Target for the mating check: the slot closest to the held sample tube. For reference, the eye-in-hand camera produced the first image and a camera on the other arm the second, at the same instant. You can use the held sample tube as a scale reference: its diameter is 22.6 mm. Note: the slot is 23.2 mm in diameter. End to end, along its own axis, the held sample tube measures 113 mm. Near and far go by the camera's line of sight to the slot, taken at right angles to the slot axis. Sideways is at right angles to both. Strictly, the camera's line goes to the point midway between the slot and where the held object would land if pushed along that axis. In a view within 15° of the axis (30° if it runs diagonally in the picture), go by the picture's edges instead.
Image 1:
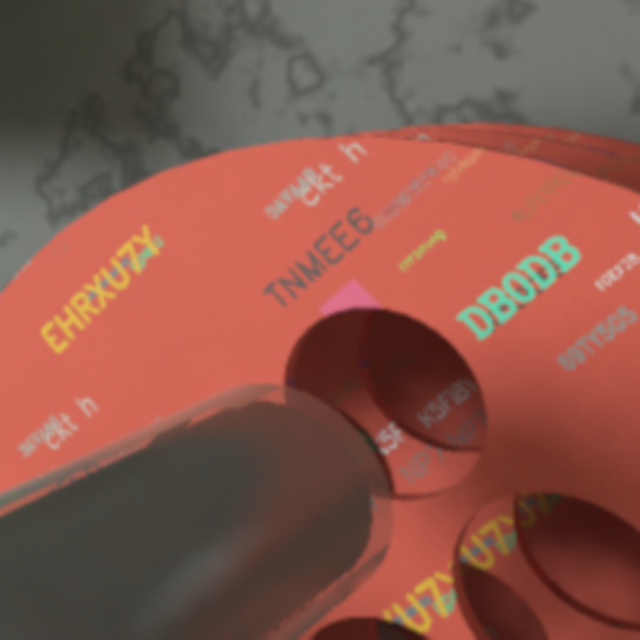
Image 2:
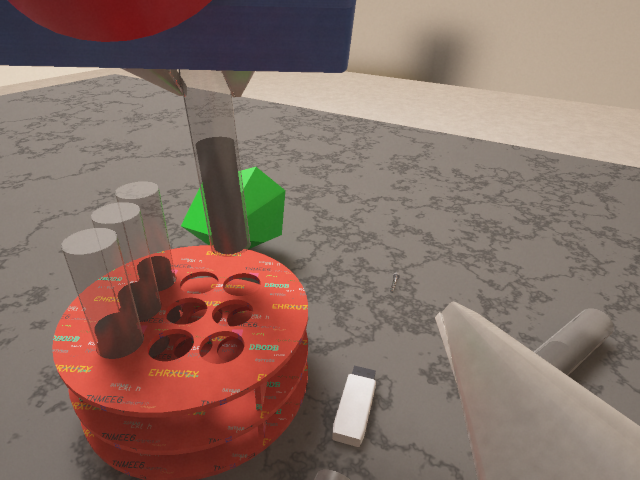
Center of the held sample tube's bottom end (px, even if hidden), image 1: [284, 488]
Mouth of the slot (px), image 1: [380, 402]
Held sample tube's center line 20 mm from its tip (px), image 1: [199, 539]
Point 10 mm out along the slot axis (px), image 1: [352, 418]
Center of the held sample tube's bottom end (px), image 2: [231, 247]
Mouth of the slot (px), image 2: [241, 284]
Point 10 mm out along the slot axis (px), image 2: [240, 271]
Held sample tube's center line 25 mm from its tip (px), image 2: [225, 209]
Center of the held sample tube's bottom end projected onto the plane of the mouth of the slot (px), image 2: [235, 286]
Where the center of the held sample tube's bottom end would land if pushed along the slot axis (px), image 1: [371, 435]
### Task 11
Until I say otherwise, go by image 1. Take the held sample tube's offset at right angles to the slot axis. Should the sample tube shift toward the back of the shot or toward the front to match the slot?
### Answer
Toward the front
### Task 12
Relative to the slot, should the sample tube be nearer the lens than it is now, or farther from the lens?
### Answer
Nearer
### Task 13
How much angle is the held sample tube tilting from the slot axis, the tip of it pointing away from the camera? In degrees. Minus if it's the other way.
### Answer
-2.5
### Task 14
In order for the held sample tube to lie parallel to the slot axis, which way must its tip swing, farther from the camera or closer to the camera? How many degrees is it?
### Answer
2.5° farther
